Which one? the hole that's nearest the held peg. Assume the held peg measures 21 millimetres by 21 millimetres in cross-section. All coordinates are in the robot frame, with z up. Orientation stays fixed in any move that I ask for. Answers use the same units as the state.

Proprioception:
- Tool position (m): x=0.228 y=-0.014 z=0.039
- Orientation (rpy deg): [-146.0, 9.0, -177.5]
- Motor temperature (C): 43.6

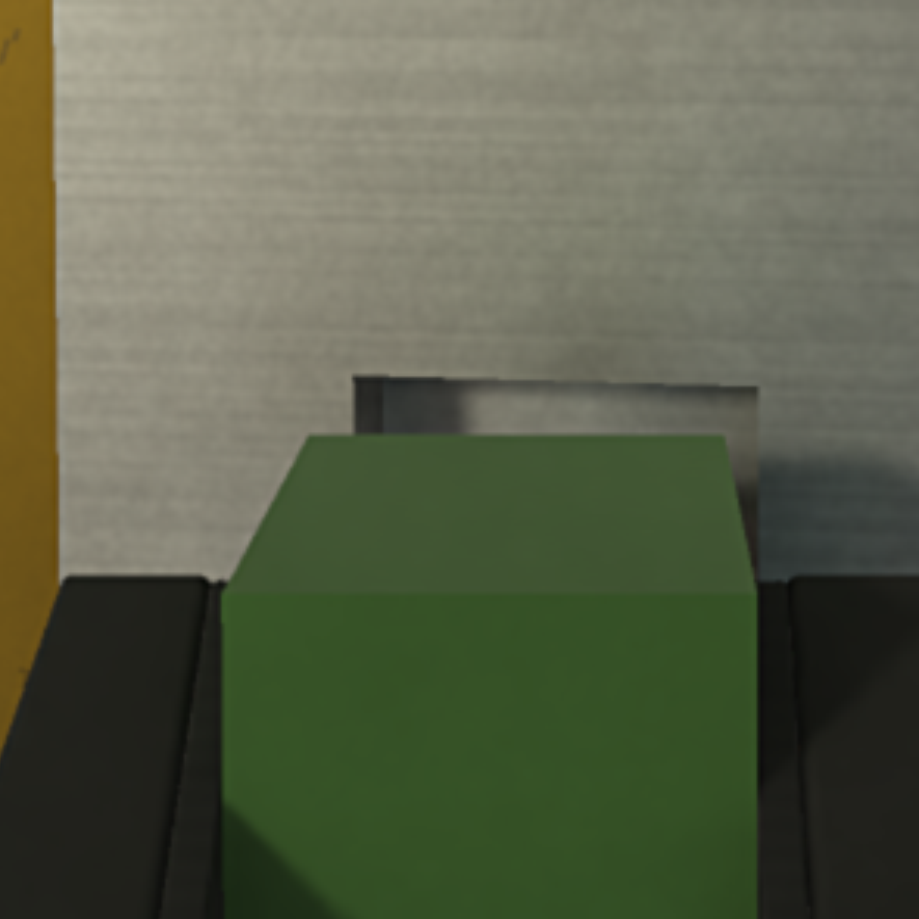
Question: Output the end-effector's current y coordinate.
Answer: -0.014 m
